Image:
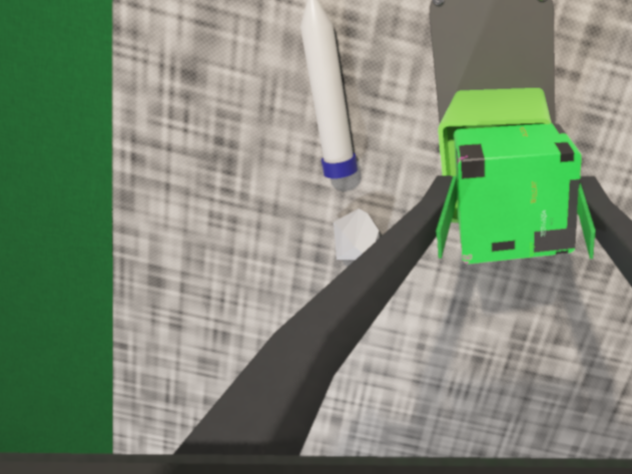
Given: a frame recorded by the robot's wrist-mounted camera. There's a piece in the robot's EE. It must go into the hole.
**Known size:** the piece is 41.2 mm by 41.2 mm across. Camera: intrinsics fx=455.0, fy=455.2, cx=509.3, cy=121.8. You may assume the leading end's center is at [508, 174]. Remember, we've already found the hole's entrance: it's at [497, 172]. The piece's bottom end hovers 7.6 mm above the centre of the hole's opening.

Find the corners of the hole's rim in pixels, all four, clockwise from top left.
[441, 126], [547, 122], [548, 216], [450, 219]
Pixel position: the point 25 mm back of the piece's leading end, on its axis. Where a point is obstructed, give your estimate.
[520, 209]
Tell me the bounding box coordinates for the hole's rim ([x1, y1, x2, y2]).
[441, 122, 548, 219]
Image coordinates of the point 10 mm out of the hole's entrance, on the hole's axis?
[496, 183]
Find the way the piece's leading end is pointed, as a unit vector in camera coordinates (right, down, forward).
[-0.16, -0.37, 0.91]
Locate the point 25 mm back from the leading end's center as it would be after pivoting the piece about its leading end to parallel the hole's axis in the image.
[507, 205]
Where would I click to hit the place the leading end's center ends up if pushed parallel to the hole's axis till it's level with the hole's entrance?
[508, 166]
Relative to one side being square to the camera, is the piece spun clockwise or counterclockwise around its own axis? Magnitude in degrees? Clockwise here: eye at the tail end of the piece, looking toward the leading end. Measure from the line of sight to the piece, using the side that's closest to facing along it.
Clockwise, 17°
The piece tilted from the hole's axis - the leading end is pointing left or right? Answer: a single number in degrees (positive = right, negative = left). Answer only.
-10
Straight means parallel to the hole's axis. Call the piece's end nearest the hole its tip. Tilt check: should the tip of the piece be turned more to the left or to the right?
right
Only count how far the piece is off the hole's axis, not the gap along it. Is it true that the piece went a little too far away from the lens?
No
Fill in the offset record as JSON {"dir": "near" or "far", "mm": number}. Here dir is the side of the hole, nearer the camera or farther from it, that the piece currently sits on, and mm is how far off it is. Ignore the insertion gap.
{"dir": "near", "mm": 3}
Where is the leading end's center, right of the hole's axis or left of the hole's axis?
Right
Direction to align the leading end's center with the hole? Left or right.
Left
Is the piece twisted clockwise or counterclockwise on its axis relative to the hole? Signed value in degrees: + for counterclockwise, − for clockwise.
-2
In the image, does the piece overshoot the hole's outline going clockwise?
Yes.
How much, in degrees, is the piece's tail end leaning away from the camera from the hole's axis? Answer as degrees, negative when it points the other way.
4
